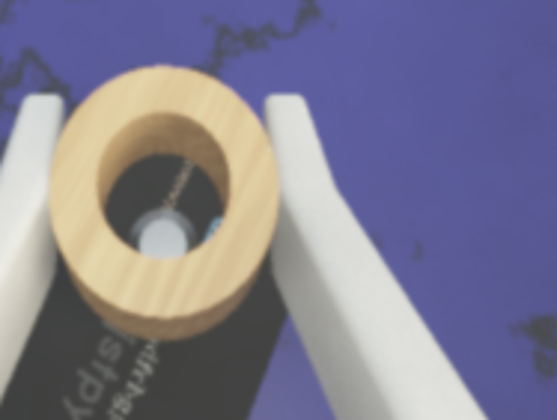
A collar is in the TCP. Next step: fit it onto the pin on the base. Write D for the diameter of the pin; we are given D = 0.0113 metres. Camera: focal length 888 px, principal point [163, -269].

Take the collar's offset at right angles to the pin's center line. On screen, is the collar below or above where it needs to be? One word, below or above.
above
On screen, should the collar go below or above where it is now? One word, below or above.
below
